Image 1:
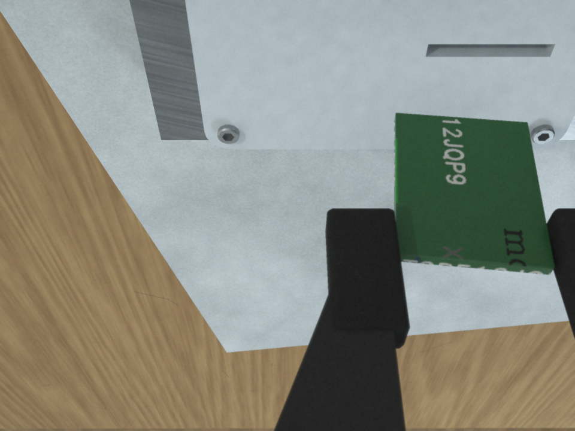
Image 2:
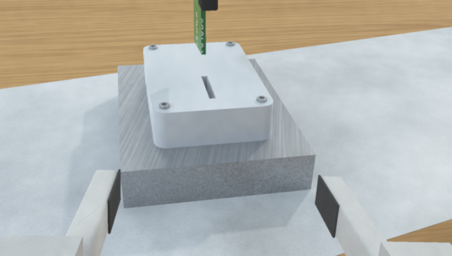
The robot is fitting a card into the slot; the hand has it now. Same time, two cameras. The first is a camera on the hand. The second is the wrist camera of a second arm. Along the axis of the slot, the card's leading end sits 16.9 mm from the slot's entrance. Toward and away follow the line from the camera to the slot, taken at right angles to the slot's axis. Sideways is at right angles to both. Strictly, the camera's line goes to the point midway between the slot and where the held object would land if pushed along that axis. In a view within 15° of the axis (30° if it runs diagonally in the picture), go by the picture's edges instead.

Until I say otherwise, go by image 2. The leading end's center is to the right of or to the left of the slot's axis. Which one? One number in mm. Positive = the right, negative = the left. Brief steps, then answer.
Leading end at (199, 47), slot at (208, 86)
Gap along the axis ≈ 16.9 mm
Pushed straight in, it lands at (199, 80)
Its miss has a component of 8.5 px to the left
Scale that way ≈ 2.05 px/mm
Offset = 8.5 / 2.05 = 4.1 mm
Answer: -4.1
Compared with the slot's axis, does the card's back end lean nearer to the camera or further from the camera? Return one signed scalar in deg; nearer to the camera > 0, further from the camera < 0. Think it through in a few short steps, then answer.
Leading end at (199, 47)
20 mm back along its center line: (199, 5)
If it were straight, that would be at (199, 6)
The difference has a component of 1.3 px further from the camera
At about 0.64 px/mm, that's 1.3 / 0.64 = 2.0 mm
Its back end leans asin(2.0 / 20) = 6° that way, so its leading end points nearer to the camera
Answer: -6
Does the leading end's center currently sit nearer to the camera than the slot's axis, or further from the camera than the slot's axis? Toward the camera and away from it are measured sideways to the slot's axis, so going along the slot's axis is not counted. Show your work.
Image 2: leading end at (199, 47), slot at (208, 86)
Image 1: leading end at (459, 120), slot at (489, 50)
Let g be the gap along the axis, d the offset away from image 2's camera, and s the offset to the right in image 2
s ≈ -4.2 mm
In image 2 it looks 18.5 mm out along the axis: 0.9 g + 0.43 d = 18.5
In image 1 it looks -8.6 mm across the axis (right is positive): -0.8 d + 0.6 s = -8.6
Solving: g = 16.9 mm, d = 7.6 mm
Answer: Further
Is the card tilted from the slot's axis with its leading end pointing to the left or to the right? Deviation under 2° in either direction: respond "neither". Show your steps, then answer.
Leading end at (199, 47)
20 mm back along its center line: (199, 5)
If it were straight, that would be at (199, 6)
The difference has a component of 0.7 px to the left
At about 2.18 px/mm, that's 0.7 / 2.18 = 0.3 mm
Its back end leans asin(0.3 / 20) = 1° that way, so its leading end points to the right
Answer: neither
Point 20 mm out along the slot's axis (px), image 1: (512, 121)
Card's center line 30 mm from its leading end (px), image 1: (472, 254)
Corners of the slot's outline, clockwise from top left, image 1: (428, 44), (555, 44), (550, 56), (425, 56)
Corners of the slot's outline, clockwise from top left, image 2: (201, 76), (207, 76), (216, 98), (209, 98)
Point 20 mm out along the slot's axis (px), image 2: (208, 47)
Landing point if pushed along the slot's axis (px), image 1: (445, 62)
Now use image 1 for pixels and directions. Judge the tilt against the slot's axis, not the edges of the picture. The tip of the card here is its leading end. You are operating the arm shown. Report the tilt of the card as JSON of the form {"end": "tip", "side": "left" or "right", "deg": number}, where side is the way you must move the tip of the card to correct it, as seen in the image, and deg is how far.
{"end": "tip", "side": "left", "deg": 6}
